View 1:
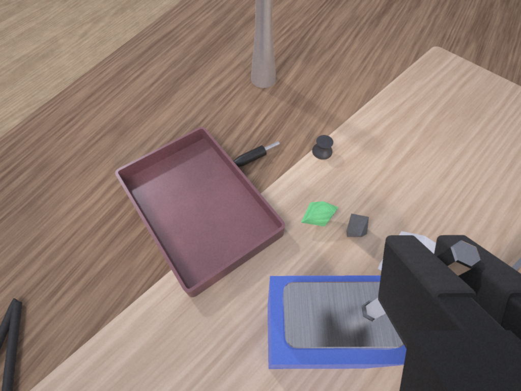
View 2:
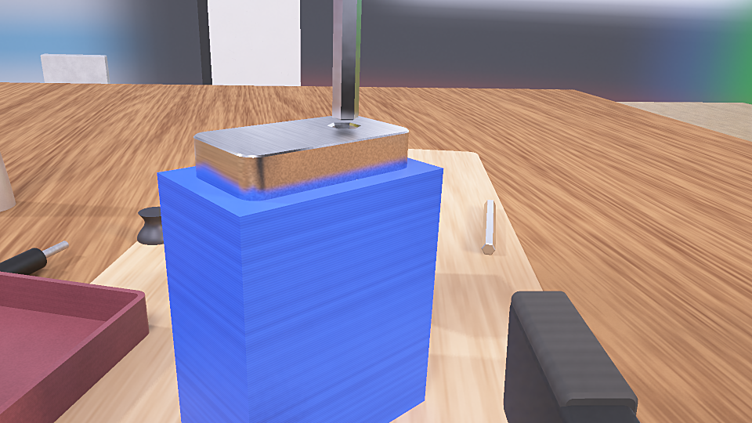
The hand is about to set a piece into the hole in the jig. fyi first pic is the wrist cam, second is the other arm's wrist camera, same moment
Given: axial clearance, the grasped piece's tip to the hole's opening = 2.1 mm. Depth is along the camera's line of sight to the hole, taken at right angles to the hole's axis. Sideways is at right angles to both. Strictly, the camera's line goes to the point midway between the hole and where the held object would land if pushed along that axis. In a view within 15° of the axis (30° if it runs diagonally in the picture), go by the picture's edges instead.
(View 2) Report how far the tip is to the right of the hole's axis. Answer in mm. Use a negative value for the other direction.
0.3
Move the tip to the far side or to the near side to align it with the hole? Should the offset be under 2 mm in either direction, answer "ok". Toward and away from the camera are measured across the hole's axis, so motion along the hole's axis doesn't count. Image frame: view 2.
ok
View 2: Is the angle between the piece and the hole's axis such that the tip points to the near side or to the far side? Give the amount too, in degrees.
0 deg
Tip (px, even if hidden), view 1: (373, 310)
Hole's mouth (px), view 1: (371, 311)
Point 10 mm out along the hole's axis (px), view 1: (378, 306)
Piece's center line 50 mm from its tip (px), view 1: (420, 282)
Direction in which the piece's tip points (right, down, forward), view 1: [0.00, 0.50, 0.86]
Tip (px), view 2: (345, 118)
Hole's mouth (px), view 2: (344, 125)
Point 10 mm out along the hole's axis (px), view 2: (344, 90)
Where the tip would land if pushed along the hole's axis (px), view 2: (345, 125)
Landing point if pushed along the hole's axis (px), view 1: (372, 311)
